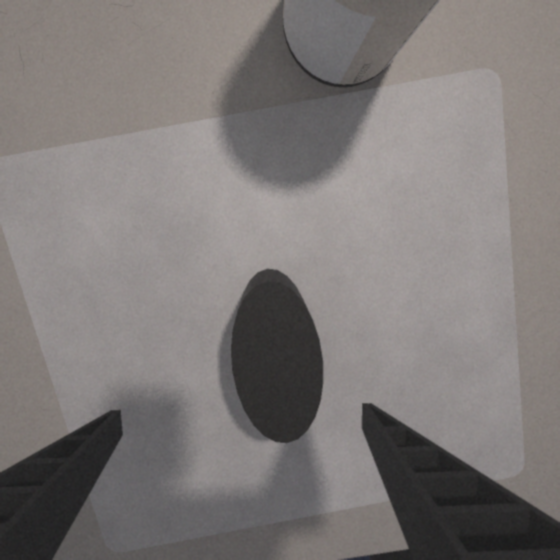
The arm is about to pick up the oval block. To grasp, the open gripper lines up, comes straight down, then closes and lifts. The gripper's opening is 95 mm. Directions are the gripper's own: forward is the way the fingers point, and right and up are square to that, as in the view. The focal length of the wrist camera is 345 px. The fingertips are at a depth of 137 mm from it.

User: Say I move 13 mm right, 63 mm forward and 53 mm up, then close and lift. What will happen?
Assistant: It slips out as the fingers close.

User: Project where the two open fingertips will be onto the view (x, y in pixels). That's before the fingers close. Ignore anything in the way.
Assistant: (185, 266) and (358, 264)

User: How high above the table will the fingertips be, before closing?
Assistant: 16 mm
